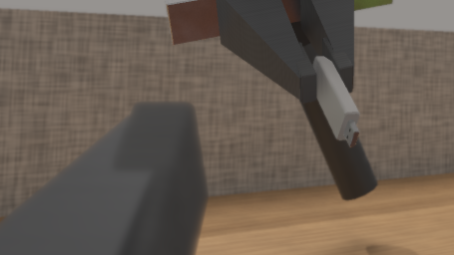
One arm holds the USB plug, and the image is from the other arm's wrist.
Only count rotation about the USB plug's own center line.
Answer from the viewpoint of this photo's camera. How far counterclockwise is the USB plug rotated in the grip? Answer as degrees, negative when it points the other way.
-15.5
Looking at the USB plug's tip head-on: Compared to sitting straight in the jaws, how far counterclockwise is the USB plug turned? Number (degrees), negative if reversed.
-15.5
